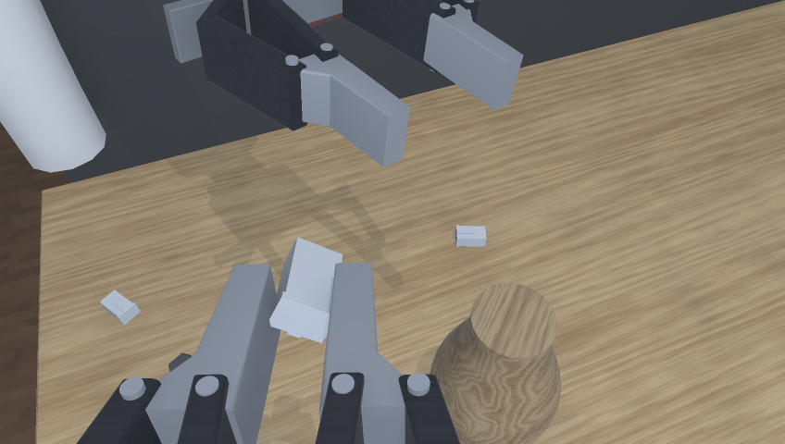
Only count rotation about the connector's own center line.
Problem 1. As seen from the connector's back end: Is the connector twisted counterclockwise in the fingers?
No
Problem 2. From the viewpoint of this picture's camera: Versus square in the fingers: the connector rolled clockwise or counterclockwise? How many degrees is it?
28° clockwise
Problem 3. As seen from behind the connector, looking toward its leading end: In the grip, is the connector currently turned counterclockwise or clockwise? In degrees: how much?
28° clockwise
